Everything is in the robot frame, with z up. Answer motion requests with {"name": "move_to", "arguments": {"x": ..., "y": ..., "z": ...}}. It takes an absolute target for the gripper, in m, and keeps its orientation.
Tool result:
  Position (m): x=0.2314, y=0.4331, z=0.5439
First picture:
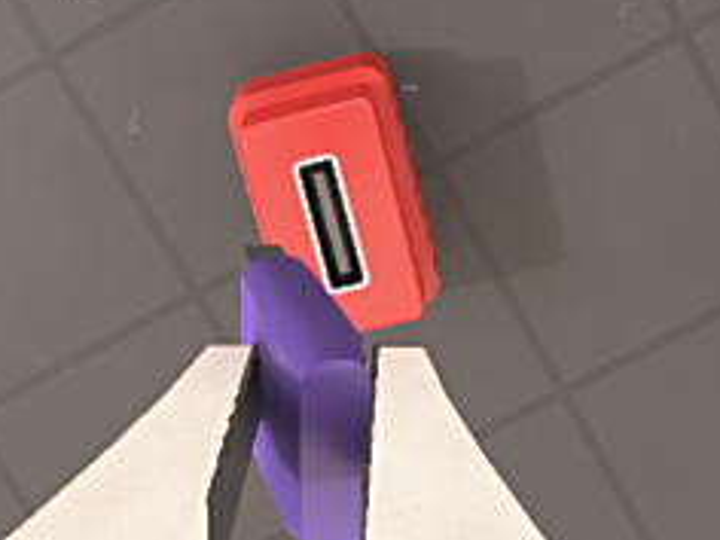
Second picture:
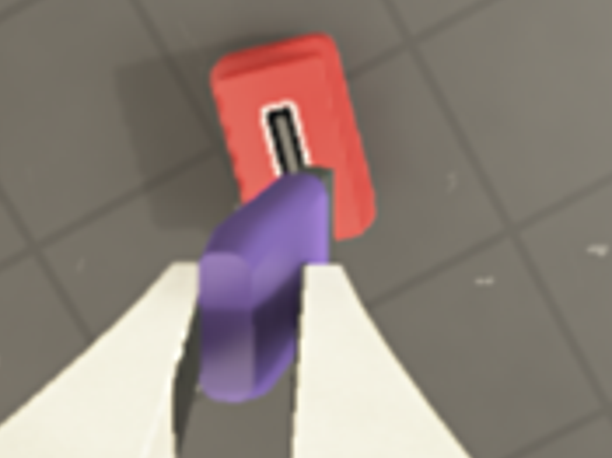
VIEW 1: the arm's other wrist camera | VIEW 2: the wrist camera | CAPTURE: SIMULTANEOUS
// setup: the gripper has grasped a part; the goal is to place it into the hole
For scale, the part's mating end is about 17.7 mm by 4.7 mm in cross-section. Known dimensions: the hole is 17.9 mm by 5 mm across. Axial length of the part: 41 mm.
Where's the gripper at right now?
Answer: x=0.2314, y=0.4331, z=0.5439

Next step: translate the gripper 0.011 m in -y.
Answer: {"name": "move_to", "arguments": {"x": 0.2314, "y": 0.4221, "z": 0.5439}}
